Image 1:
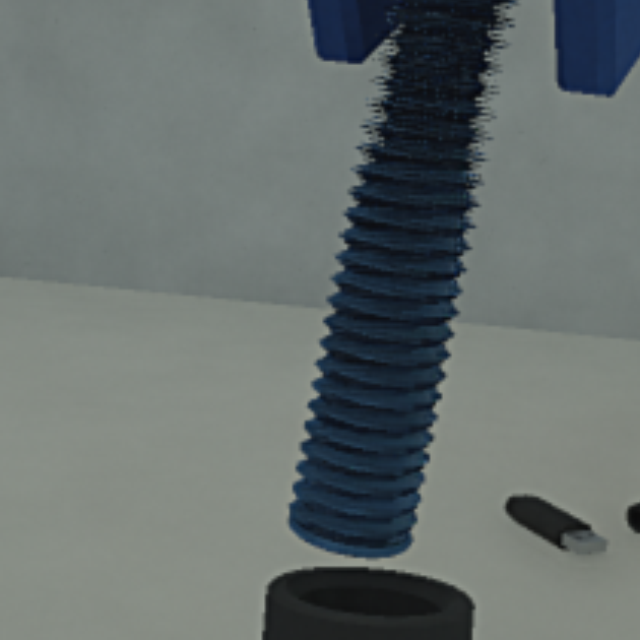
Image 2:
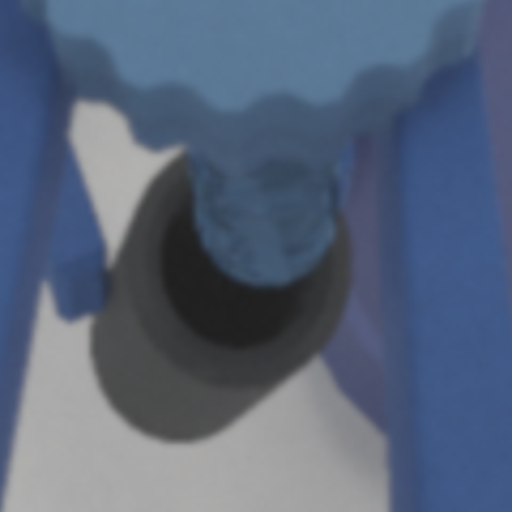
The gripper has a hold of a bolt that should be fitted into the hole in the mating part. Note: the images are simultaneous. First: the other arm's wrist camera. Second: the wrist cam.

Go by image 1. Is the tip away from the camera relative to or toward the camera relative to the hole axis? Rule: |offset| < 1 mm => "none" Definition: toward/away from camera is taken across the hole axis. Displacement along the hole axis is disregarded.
Toward

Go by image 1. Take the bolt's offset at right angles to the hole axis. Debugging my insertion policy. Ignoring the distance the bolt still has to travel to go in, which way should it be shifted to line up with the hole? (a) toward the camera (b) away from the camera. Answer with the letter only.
b

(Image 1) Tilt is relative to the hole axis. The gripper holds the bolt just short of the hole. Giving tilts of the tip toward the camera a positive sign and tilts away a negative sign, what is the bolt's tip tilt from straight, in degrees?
-8.0°

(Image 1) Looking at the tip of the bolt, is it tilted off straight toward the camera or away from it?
Away

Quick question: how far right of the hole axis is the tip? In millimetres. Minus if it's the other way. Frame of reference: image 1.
-2

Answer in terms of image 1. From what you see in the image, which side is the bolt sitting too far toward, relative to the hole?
The left

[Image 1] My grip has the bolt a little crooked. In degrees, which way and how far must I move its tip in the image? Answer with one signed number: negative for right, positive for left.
-5.9°

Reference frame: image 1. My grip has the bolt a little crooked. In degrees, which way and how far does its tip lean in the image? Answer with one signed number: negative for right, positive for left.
5.9°
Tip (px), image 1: (348, 534)
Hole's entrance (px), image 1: (370, 591)
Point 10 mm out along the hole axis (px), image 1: (379, 485)
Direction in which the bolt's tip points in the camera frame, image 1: [-0.18, 0.97, 0.16]
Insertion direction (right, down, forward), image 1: [-0.08, 1.00, 0.02]
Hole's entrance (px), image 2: (240, 256)
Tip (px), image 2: (267, 209)
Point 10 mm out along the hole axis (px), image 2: (256, 235)
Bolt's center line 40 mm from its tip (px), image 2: (261, 35)
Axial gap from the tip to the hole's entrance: 6 mm
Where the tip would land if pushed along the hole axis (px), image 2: (258, 222)
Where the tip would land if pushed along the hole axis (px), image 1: (343, 594)

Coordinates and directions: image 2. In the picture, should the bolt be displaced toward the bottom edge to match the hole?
Yes

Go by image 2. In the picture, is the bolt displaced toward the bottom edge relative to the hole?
No
